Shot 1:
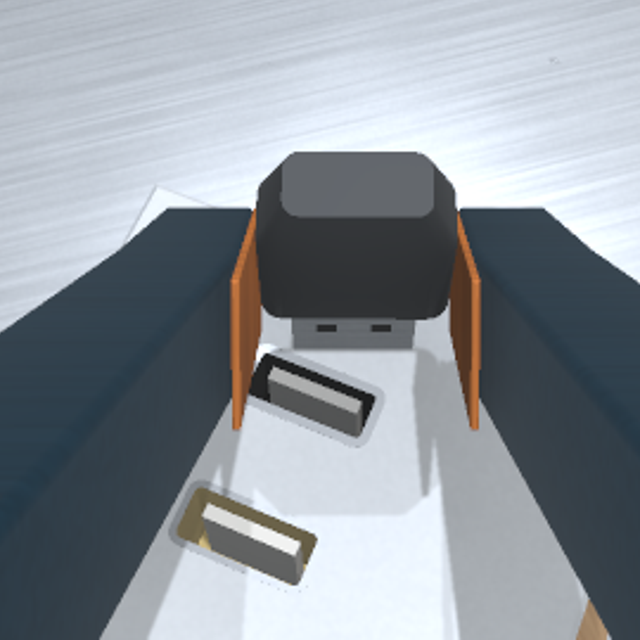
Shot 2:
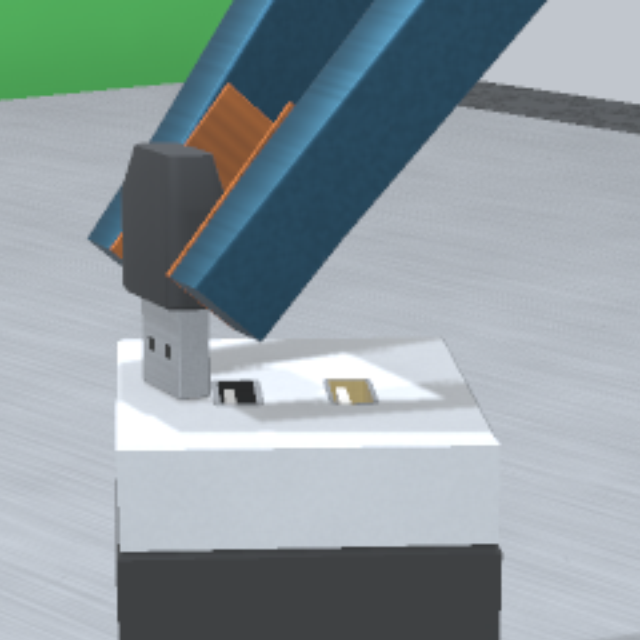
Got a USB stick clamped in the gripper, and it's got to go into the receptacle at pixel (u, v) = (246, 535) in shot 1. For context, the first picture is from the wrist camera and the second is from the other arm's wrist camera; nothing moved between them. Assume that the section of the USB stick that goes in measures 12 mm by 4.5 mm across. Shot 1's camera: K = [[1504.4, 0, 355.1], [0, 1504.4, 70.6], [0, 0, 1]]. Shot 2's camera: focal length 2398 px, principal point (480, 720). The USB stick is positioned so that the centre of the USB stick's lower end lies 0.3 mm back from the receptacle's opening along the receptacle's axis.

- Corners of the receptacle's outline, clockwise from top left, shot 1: (197, 485), (319, 536), (297, 588), (173, 534)
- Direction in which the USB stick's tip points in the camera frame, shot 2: [-0.03, 0.93, 0.35]
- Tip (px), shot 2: (176, 389)
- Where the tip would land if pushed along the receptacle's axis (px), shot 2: (176, 391)
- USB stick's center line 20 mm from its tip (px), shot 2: (174, 236)
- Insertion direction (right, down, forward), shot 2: [-0.02, 0.93, 0.38]
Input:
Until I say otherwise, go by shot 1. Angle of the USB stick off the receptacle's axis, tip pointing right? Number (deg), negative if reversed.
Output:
-1
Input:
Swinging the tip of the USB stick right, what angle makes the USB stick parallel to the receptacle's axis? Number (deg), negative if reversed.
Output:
1
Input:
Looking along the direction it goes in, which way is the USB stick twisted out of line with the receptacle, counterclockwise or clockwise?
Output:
It's twisted 23° counterclockwise out of line.
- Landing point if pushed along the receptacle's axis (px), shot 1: (352, 330)
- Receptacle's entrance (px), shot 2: (350, 391)
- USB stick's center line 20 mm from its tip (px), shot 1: (355, 241)
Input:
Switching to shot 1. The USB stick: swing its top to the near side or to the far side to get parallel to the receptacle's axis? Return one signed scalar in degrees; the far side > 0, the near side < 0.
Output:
1
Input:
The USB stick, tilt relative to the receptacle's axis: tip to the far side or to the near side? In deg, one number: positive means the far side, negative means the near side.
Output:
1
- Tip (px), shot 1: (352, 329)
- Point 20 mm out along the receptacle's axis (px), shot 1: (231, 463)
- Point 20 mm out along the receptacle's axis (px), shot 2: (351, 239)
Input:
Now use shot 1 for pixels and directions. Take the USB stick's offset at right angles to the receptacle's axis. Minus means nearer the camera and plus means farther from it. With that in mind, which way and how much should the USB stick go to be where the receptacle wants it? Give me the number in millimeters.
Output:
-19.5 mm
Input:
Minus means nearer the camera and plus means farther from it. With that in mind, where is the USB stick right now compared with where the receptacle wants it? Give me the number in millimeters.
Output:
+19.5 mm
